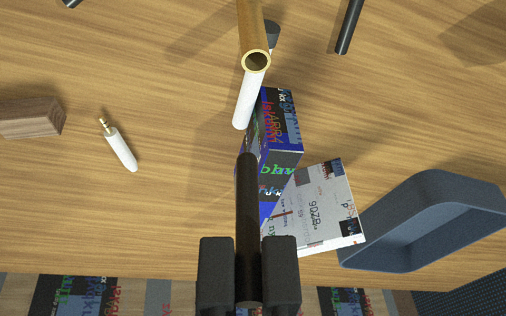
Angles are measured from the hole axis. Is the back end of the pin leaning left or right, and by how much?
Left, 4°

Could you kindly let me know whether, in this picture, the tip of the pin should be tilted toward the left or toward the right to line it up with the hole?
The tip should be tilted toward the left.

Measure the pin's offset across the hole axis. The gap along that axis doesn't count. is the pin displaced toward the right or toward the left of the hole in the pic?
toward the left

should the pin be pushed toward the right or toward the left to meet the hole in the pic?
toward the right
